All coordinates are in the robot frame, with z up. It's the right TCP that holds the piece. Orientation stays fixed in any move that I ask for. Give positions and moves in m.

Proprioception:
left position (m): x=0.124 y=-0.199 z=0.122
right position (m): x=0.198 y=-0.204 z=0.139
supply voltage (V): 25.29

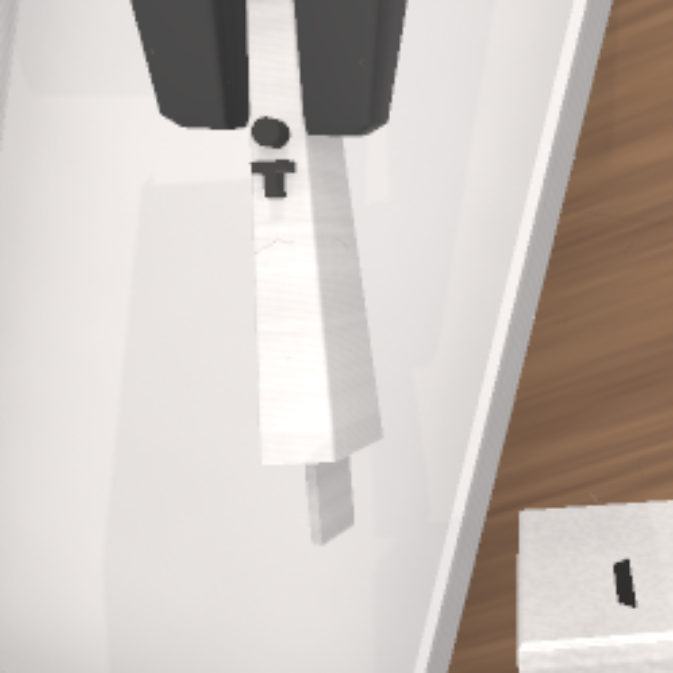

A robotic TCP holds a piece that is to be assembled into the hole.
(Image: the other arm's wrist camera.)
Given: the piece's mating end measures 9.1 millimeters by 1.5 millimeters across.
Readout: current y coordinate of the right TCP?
-0.204 m
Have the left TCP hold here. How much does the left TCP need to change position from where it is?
x=0.000 y=0.000 z=0.000
